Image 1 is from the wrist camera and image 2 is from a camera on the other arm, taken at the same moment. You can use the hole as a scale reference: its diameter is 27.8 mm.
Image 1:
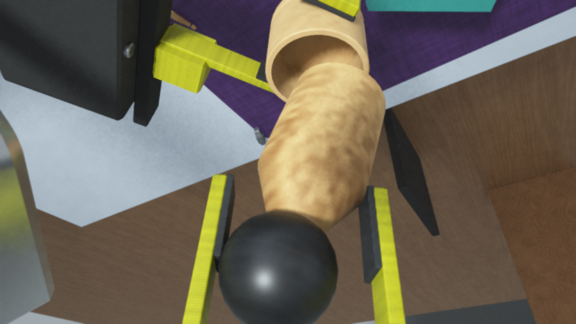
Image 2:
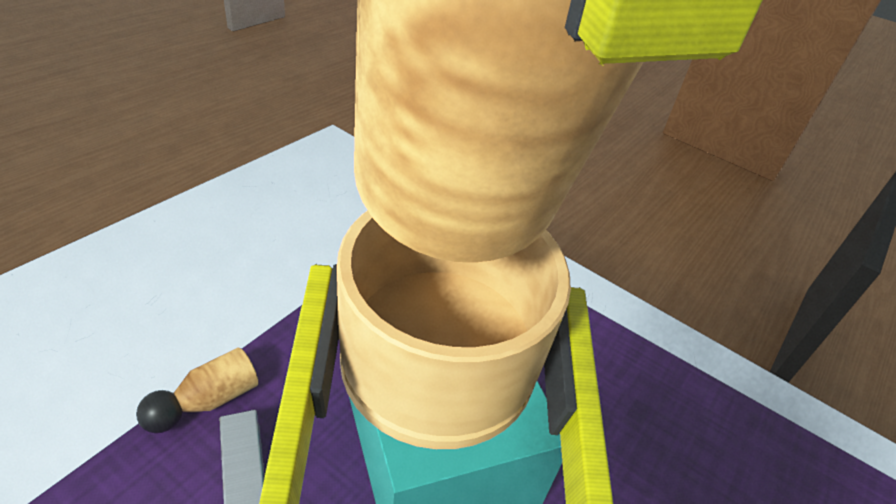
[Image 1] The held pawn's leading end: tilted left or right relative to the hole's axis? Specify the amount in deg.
Right, 15°

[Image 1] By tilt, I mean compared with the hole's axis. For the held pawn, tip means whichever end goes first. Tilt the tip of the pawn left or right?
Left

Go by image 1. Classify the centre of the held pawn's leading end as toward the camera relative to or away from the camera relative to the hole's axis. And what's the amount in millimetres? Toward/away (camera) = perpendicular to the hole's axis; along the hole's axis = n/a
Away, 2.1 mm

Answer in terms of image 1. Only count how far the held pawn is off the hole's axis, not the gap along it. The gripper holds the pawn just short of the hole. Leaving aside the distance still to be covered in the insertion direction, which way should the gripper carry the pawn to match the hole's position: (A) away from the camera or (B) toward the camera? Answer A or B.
B

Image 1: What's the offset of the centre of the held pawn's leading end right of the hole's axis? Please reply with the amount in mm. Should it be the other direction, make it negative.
+6.2

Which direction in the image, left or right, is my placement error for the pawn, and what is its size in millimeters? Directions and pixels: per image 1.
Right, 6.2 mm

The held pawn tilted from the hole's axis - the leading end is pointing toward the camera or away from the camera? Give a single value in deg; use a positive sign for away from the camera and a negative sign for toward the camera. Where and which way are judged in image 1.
+4

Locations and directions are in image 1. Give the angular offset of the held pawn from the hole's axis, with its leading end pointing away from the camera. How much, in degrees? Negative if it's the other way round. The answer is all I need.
+4
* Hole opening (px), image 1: [316, 74]
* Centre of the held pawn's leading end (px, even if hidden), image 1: [338, 101]
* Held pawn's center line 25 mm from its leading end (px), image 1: [315, 165]
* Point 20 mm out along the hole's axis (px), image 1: [316, 123]
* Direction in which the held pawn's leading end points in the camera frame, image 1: [0.31, -0.73, 0.61]
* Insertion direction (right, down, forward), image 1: [0.05, -0.80, 0.60]
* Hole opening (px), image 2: [455, 261]
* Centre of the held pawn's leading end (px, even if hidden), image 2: [458, 172]
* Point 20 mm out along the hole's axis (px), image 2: [477, 136]
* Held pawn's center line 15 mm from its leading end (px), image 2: [482, 89]
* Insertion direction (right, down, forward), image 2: [-0.11, 0.70, 0.71]
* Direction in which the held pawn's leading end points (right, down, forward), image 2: [-0.15, 0.48, 0.86]
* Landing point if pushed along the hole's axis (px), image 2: [450, 227]
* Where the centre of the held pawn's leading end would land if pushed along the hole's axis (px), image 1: [337, 78]

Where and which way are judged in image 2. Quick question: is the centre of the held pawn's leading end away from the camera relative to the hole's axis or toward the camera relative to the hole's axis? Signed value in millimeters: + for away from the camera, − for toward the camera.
+6.4

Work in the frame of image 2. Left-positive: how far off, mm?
1.5 mm

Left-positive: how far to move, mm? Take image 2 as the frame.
-1.5 mm
